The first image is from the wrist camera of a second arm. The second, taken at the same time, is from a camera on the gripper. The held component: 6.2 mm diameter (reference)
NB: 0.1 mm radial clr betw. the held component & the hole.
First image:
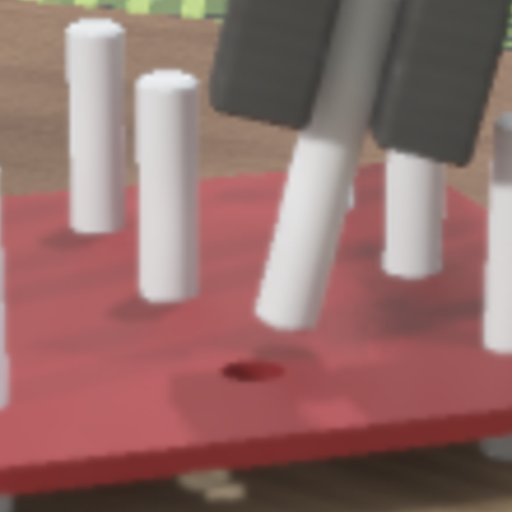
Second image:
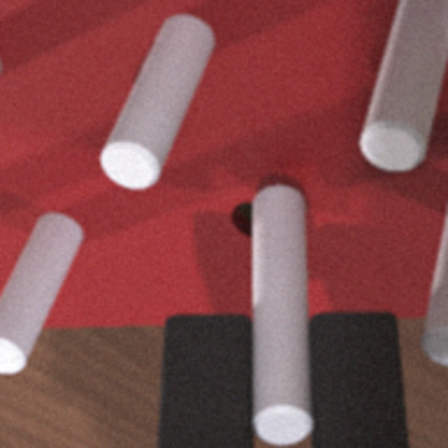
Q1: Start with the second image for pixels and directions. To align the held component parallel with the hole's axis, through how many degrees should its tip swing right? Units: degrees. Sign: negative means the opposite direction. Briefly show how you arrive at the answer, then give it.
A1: Tip at [278, 202]
30 mm back along its center line: [282, 399]
If it were straight, that would be at [215, 393]
The difference has a component of 64.8 px right
At about 9.57 px/mm, that's 64.8 / 9.57 = 6.8 mm
Its back end leans asin(6.8 / 30) = 13° that way, so its tip points left
Final answer: 13
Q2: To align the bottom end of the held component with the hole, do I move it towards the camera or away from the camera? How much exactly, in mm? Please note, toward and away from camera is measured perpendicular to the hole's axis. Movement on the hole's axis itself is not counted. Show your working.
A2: The second image: tip at [278, 202], hole at [256, 220]
The first image: tip at [285, 322], hole at [252, 371]
Let g be the gap along the axis, d the offset away from the second image's camera, and s the offset to the right in the second image
s ≈ 1.9 mm
In the second image it looks -3.0 mm out along the axis: 0.71 g + 0.7 d - 0.01 s = -3.0
In the first image it looks 4.7 mm out along the axis: 0.95 g - 0.31 d - 0.06 s = 4.7
Solving: g = 2.8 mm, d = -7.1 mm
Final answer: away, 7.1 mm
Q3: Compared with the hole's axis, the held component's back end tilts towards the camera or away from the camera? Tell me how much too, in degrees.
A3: towards, 3°
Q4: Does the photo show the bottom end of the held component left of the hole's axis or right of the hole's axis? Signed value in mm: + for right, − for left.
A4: 1.9
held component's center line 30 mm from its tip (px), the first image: [362, 18]
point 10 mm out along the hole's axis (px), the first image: [252, 270]
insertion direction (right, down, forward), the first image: [0.01, 0.88, 0.48]
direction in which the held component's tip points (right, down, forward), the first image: [-0.22, 0.86, 0.47]
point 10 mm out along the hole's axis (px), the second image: [236, 277]
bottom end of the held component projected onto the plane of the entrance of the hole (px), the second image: [283, 186]
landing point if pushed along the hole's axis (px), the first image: [285, 350]
